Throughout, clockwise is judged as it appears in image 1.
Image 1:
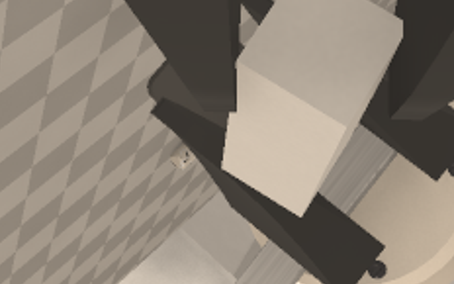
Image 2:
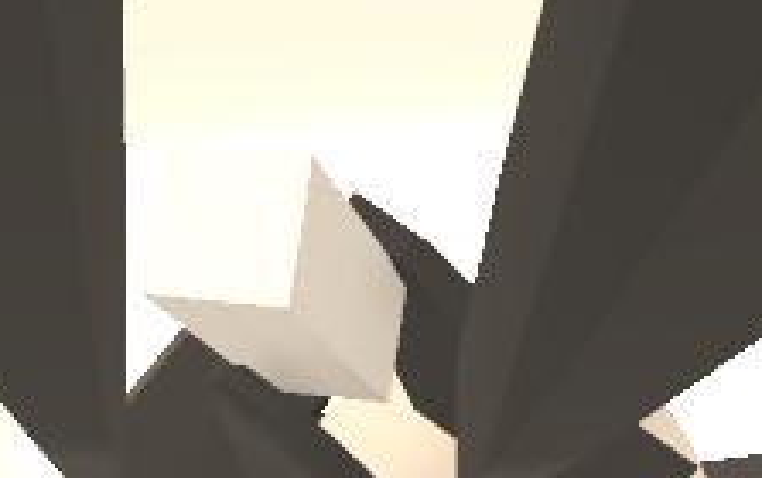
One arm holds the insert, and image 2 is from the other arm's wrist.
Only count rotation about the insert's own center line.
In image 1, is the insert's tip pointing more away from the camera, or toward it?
Away
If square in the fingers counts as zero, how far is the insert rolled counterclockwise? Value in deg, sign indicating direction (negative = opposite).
-30
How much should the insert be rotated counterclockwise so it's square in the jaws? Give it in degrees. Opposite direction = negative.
30
